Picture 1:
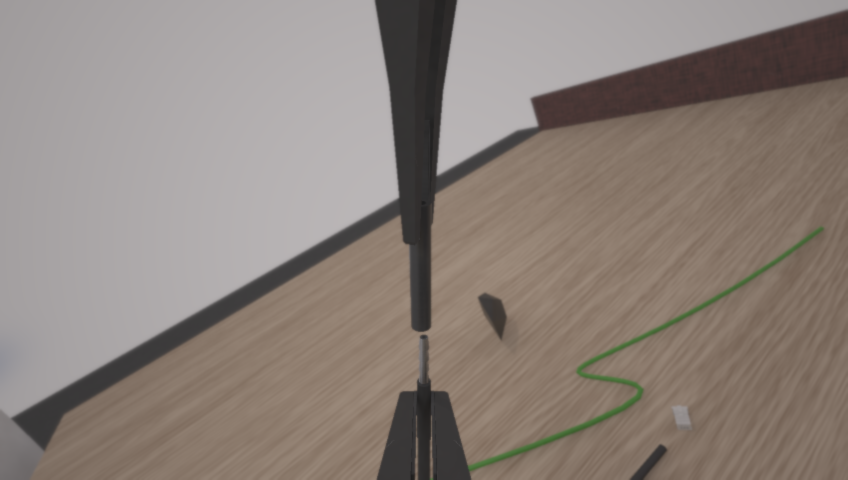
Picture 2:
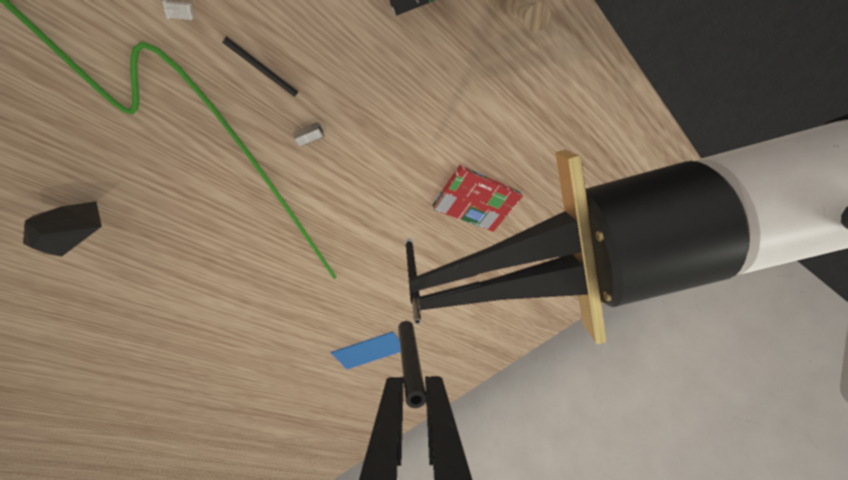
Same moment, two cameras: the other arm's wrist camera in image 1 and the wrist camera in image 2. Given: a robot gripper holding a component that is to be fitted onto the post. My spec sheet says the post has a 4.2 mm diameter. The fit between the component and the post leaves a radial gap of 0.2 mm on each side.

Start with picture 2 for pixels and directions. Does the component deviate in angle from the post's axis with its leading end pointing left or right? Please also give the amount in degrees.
3° left
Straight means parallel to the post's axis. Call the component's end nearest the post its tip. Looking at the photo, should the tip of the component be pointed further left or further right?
It should be pointed further right.
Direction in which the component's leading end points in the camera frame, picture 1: [0.01, 0.91, 0.42]
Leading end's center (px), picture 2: (405, 327)
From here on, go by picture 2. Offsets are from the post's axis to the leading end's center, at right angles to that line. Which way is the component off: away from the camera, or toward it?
away
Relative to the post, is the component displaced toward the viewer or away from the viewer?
Away from the viewer
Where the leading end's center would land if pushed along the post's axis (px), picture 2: (405, 326)
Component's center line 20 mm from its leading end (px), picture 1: (420, 281)
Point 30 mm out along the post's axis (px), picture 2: (421, 359)
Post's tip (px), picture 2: (417, 321)
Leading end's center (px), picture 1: (421, 326)
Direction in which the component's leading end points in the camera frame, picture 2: [-0.12, -0.34, 0.93]
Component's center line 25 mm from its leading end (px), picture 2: (410, 358)
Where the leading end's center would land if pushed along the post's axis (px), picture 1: (421, 326)
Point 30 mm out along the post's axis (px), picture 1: (423, 264)
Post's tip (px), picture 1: (423, 336)
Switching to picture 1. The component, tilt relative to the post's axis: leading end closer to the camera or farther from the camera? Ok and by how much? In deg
3° farther
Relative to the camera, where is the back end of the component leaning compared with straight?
Toward the camera
